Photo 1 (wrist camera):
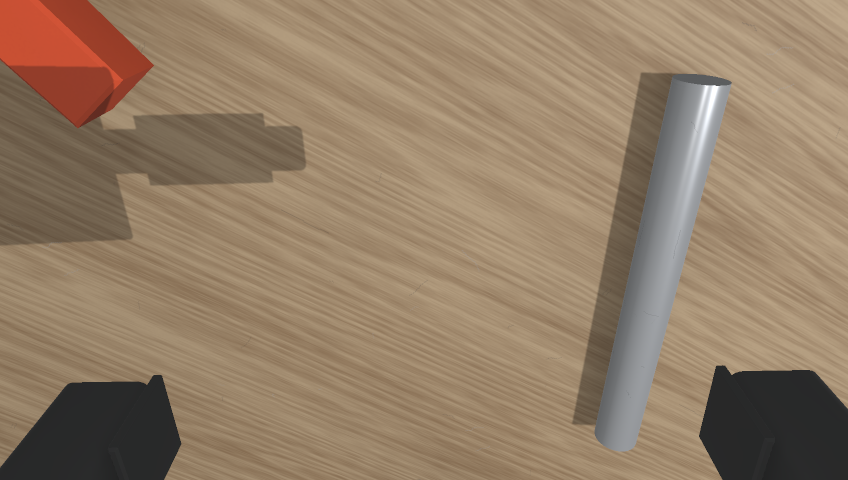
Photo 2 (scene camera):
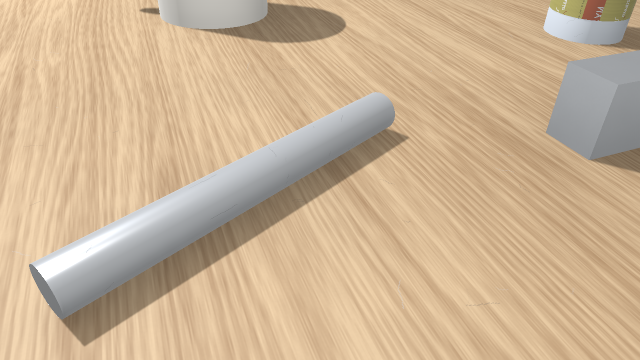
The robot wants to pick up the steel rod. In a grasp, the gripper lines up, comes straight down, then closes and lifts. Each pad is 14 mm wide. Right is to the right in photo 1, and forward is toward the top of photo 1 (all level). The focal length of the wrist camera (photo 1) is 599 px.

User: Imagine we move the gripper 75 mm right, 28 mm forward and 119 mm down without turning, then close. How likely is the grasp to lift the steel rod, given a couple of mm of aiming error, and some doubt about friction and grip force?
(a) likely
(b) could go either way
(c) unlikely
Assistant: b

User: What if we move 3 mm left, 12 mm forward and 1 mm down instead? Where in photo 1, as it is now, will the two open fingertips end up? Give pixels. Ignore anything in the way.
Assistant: (140, 342) and (699, 331)

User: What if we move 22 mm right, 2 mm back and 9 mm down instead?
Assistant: (330, 379) and (817, 371)
